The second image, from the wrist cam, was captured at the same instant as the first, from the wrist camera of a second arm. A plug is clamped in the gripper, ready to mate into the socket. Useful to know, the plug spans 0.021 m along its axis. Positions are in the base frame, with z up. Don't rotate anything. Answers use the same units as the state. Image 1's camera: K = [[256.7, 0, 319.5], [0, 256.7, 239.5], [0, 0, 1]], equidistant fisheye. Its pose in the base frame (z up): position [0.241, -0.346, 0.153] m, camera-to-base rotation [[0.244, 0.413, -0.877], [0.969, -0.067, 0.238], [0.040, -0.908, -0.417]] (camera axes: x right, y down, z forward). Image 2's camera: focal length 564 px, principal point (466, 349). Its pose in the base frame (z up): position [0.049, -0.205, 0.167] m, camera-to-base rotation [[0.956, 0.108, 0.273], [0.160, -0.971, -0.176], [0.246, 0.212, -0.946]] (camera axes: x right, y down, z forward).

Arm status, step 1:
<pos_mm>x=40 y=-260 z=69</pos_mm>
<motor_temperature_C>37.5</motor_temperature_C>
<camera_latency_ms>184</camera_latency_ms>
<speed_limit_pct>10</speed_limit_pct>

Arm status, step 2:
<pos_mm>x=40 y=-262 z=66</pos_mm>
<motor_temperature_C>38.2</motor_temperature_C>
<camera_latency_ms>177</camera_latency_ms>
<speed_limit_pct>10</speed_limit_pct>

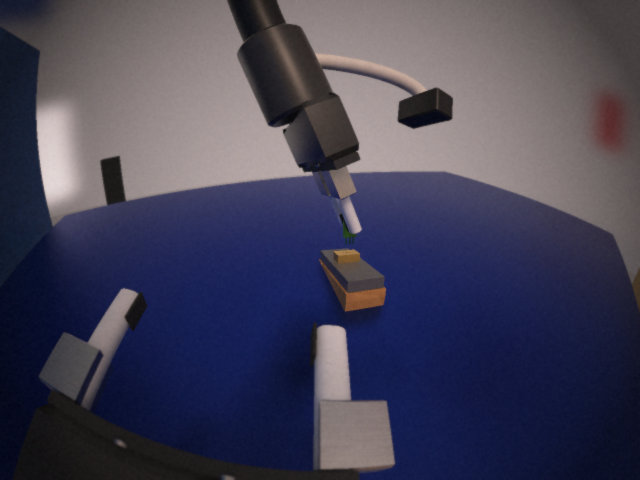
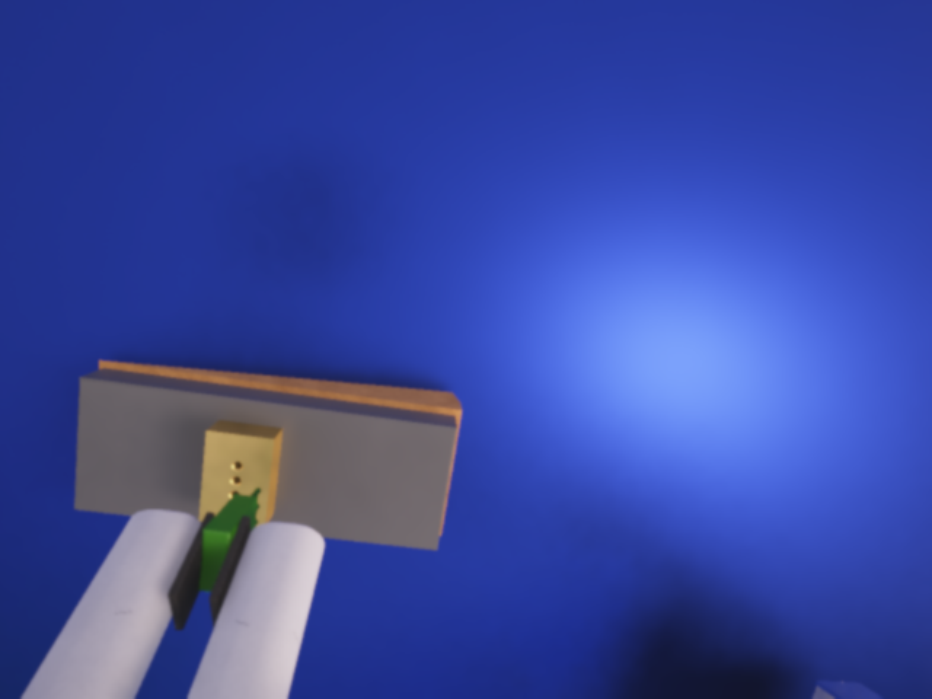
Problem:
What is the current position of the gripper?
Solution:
x=40 y=-262 z=66
